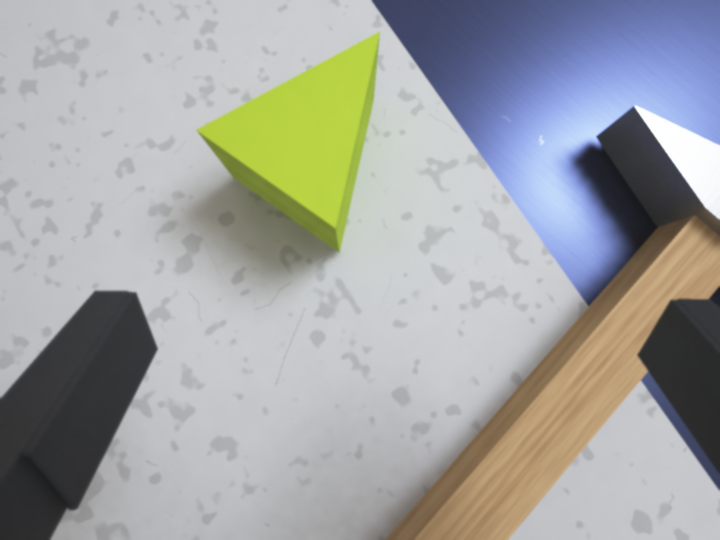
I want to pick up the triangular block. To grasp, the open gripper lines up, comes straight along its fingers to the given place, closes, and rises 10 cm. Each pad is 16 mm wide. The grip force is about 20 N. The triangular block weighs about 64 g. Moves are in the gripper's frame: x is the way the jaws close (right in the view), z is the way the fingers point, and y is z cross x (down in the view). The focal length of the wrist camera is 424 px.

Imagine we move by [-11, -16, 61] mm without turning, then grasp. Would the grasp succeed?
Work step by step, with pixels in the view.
Open fingertips: [176, 134] and [524, 141]
Their height above the table: 51 mm
Way in: clear.
Between the pads: nothing. They close 5 mm short of it.
Answer: No
